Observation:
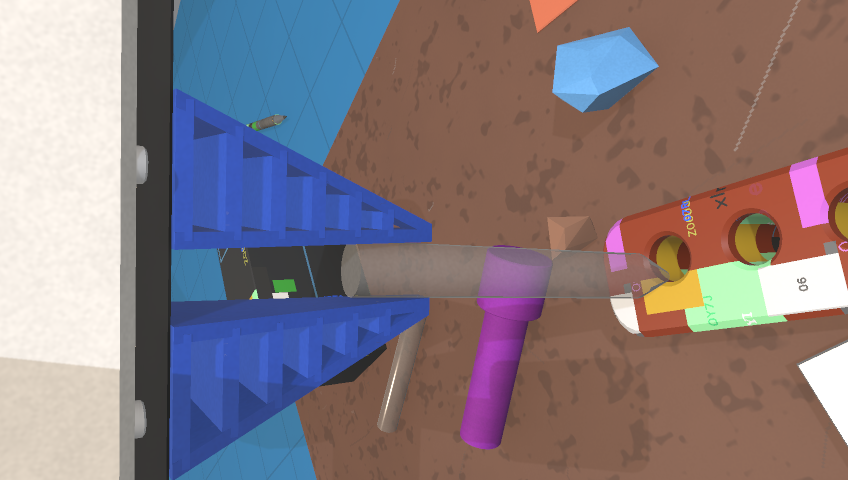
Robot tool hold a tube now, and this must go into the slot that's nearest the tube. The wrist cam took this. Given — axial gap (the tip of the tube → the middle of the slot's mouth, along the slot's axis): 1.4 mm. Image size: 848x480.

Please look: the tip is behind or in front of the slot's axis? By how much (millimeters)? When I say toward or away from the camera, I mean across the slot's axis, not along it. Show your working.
Tip at (665, 276), slot at (666, 258)
Gap along the axis ≈ 1.4 mm
Pushed straight in, it lands at (668, 276)
Its miss has a component of 1.1 px toward the viewer
Scale that way ≈ 3.56 px/mm
Offset = 1.1 / 3.56 = 0.3 mm
Answer: In front, 0.3 mm
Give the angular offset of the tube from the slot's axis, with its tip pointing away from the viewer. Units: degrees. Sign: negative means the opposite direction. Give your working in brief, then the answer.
If it were straight, the tube would be seen about 36° from end-on
It's seen about 43° from end-on
Its back end leans 43 - 36 = 7° away from the viewer, so its tip points toward the viewer
Answer: -7
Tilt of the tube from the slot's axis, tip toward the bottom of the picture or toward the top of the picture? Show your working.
Tip at (665, 276)
50 mm back along its center line: (491, 272)
If it were straight, that would be at (510, 286)
The difference has a component of 14.6 px toward the top of the picture
At about 4.9 px/mm, that's 14.6 / 4.9 = 3.0 mm
Its back end leans asin(3.0 / 50) = 3° that way, so its tip points toward the bottom of the picture
Answer: Down
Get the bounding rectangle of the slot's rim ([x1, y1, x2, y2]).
[646, 235, 687, 282]
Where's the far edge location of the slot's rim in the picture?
(646, 260)
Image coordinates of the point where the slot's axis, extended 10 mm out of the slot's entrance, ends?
(640, 259)
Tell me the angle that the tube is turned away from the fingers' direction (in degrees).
8 degrees
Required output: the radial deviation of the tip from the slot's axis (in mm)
4.3 mm
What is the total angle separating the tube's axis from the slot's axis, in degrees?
8 degrees
